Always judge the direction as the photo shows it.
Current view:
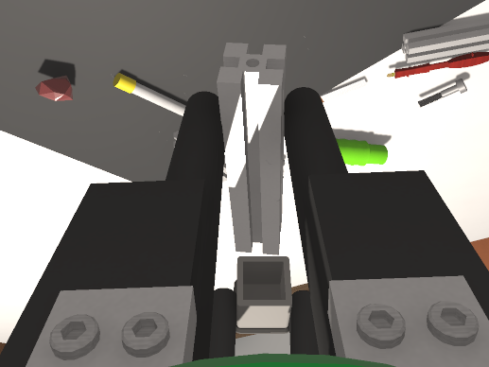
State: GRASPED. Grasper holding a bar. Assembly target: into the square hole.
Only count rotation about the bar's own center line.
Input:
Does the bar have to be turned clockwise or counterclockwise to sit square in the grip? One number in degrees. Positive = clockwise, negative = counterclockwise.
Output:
-8

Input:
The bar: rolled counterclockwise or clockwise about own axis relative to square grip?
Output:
Clockwise
